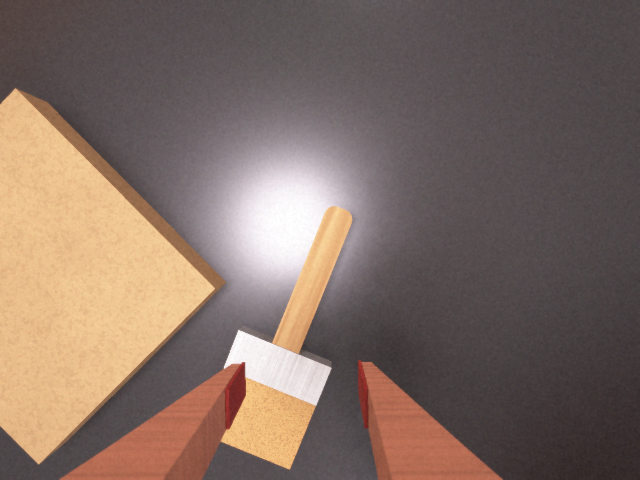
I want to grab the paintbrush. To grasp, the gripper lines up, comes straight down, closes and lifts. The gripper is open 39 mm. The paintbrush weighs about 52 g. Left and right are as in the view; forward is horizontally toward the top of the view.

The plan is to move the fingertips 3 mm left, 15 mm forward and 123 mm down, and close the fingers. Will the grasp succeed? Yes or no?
Yes

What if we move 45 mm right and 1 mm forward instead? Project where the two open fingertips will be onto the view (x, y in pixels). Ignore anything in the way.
[374, 377] and [488, 375]

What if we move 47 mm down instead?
[265, 340] and [350, 339]

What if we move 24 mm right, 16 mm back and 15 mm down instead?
[314, 406] and [416, 405]

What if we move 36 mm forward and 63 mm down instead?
[270, 259] and [349, 258]

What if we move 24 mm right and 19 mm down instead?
[315, 361] and [414, 360]

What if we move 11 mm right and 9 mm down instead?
[280, 370] and [386, 369]

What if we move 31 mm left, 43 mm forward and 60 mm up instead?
[33, 273] and [226, 269]
